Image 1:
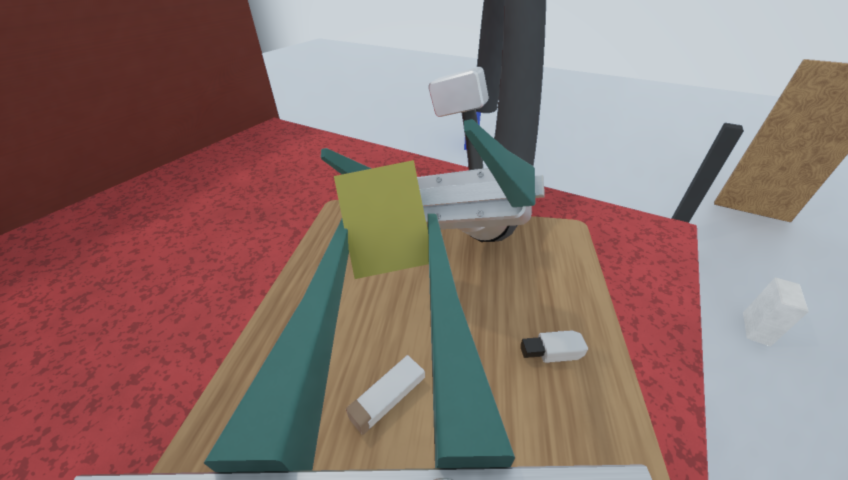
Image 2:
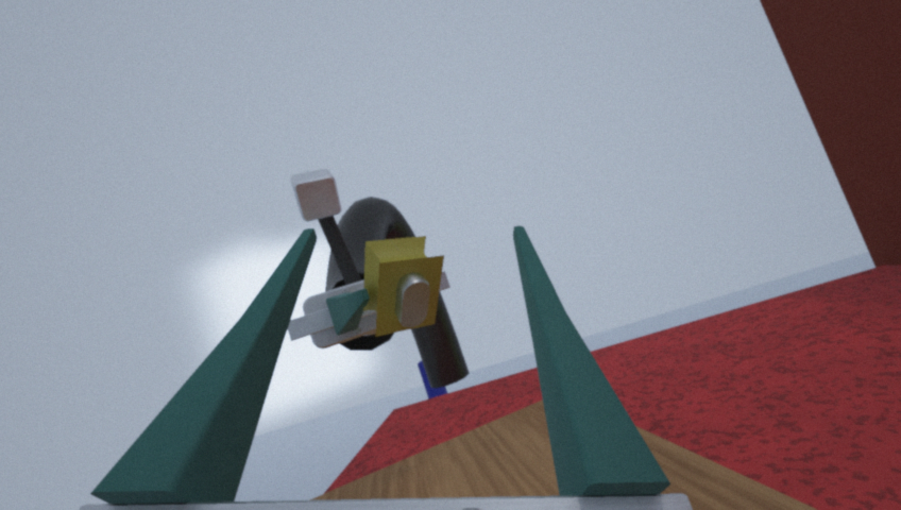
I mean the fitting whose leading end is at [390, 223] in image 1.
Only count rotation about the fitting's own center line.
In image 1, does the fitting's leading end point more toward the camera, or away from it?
away
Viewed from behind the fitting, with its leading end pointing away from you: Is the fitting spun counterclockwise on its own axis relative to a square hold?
yes
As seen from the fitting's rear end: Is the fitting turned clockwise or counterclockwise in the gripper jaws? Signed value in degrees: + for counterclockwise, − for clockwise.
+11
